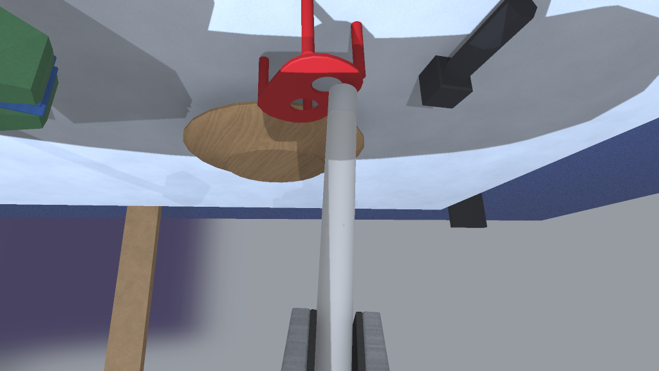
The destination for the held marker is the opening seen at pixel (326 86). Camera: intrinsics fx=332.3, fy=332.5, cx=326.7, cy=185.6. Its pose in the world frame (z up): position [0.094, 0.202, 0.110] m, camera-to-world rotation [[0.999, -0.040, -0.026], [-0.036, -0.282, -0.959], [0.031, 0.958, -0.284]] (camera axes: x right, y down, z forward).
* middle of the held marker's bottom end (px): (343, 90)
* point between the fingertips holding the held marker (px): (334, 323)
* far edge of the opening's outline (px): (327, 95)
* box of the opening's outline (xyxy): [311, 76, 342, 95]
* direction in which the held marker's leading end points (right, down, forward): [0.05, -0.93, 0.36]
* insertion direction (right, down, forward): [-0.03, -0.96, 0.28]
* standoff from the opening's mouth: 1.7 mm
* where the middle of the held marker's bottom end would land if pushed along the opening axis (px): (342, 87)
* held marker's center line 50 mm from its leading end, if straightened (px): (348, 203)
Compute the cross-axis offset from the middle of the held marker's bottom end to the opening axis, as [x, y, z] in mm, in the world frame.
[-6.9, 1.2, 0.0]
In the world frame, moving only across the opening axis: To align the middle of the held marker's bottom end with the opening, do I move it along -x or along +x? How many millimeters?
-x, 6.9 mm
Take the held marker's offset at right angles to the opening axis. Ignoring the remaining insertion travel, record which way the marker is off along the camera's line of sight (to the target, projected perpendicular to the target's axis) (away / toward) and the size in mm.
Away, 1.3 mm
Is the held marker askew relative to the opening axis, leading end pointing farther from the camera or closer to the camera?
farther
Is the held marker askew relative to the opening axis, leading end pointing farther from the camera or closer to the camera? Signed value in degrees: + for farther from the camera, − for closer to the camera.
5
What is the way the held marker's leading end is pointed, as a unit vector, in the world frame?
[0.08, -0.08, -0.99]
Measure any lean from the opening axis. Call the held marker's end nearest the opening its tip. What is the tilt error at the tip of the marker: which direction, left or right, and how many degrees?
Right, 4°
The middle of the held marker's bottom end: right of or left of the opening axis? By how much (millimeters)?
right, 6.9 mm
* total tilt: 7°
